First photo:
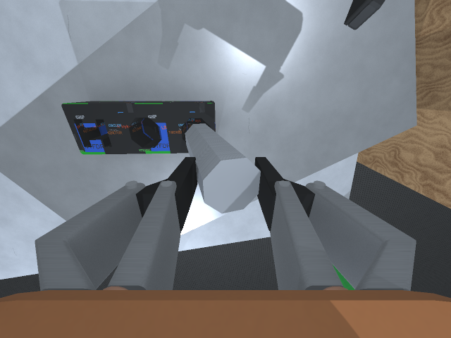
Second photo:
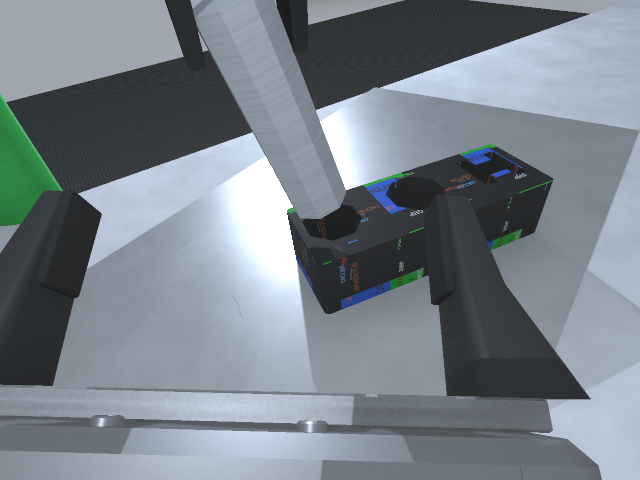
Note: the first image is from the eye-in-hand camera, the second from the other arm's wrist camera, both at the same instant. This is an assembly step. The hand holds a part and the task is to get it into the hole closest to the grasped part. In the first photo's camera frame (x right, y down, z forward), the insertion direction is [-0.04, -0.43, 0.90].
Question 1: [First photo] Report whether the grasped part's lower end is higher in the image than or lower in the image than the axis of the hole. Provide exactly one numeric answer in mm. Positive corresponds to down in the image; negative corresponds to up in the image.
2.4
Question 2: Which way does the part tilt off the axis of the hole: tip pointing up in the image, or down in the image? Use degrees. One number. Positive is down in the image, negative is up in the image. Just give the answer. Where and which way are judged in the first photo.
1
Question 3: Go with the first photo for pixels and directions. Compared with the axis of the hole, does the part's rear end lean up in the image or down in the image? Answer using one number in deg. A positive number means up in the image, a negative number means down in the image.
1
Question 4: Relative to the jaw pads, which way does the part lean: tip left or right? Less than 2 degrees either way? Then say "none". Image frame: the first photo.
left
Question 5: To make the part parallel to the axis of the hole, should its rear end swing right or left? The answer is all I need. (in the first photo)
left
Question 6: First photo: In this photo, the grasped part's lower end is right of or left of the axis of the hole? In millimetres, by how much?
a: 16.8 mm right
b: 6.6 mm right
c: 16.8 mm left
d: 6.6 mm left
b
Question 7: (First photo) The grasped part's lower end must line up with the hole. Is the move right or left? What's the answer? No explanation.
left
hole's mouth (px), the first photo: (196, 132)
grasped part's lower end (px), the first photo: (200, 138)
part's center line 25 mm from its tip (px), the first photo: (203, 143)
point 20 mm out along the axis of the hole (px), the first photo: (194, 136)
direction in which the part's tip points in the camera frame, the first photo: [-0.29, -0.40, 0.87]
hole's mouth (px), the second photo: (332, 220)
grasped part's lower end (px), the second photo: (319, 199)
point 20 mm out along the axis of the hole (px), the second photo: (329, 196)
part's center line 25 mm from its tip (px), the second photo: (305, 169)
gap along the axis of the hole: 18.5 mm
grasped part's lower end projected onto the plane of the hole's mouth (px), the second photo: (321, 221)
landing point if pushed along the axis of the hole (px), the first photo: (201, 134)
